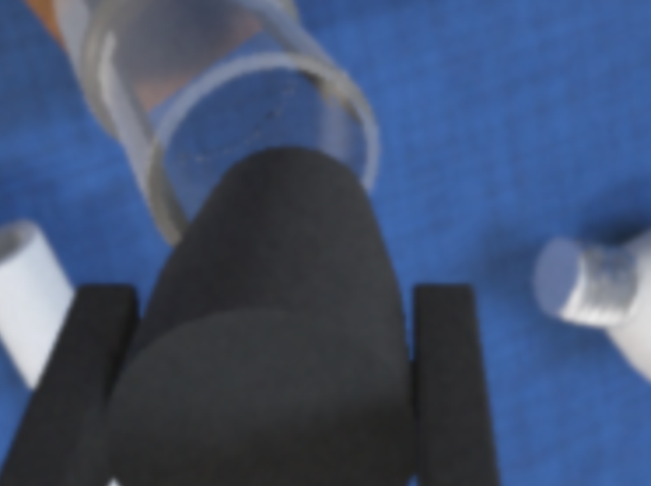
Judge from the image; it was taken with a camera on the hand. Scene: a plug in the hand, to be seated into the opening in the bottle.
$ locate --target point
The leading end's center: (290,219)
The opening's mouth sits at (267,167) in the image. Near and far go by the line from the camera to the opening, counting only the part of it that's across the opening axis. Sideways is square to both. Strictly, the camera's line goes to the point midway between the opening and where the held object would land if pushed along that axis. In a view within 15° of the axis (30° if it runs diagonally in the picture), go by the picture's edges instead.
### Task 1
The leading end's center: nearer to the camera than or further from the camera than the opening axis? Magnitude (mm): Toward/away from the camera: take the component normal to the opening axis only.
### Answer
2.0 mm further

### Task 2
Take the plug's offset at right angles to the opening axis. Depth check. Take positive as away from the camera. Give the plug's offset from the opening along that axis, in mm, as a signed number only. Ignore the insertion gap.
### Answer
+2.0

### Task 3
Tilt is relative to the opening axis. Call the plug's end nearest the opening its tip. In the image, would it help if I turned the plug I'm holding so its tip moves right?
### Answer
No

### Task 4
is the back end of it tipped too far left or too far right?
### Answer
left

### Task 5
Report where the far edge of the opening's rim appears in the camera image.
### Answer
(315,243)

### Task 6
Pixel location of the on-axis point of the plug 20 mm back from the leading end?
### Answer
(277,323)

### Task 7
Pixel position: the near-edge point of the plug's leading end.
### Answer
(252,152)

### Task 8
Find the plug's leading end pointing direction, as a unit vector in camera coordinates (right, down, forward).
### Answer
[0.00, -0.29, 0.96]

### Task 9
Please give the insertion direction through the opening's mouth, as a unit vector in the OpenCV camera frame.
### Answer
[-0.36, -0.24, 0.90]

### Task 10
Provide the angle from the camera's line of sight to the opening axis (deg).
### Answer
29.9

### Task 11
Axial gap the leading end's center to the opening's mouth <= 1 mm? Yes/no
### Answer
no

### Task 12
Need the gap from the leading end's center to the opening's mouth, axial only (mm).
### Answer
9.8

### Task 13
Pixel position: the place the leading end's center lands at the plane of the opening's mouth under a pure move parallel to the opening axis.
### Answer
(267,183)
